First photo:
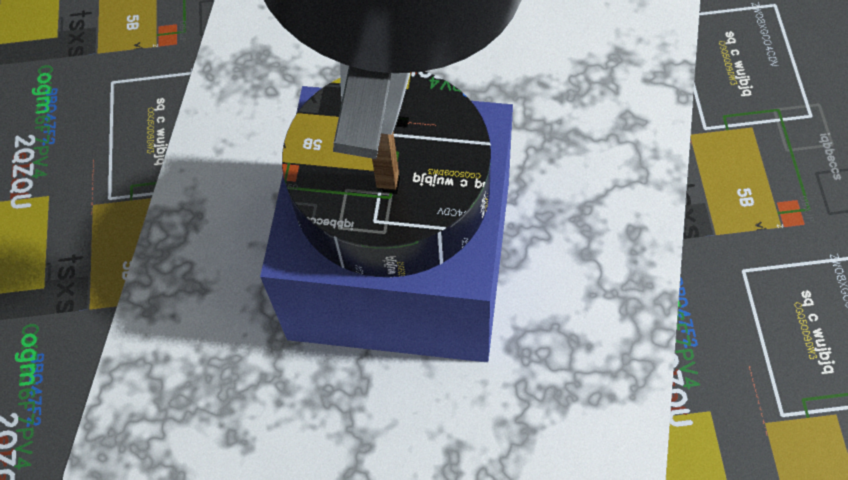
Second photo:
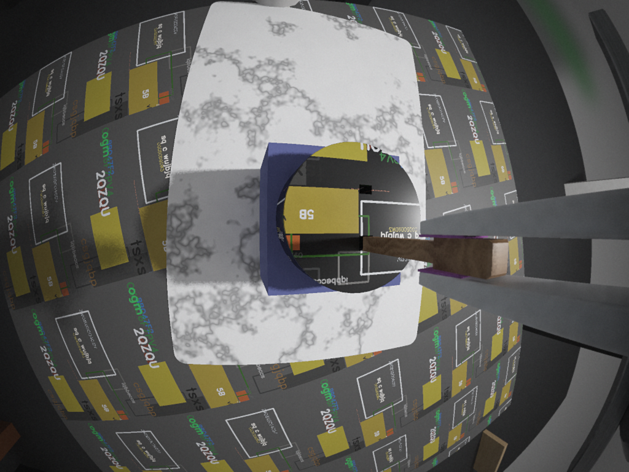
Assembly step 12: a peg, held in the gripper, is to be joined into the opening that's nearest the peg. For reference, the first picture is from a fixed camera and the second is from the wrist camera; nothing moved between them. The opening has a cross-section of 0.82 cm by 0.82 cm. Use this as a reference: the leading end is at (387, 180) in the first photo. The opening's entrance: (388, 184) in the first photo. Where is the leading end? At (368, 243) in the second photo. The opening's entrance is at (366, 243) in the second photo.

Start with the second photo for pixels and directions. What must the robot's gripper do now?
It's lined up and straight, so slide it straight in.
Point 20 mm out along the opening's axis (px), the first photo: (384, 159)
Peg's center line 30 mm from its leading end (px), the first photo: (381, 141)
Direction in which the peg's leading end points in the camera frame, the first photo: [0.04, 0.44, 0.90]
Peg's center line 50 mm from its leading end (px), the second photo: (429, 250)
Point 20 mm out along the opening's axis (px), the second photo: (384, 245)
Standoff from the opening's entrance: 3.2 mm
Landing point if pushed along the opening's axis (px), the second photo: (366, 243)
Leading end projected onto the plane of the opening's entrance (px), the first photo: (388, 184)
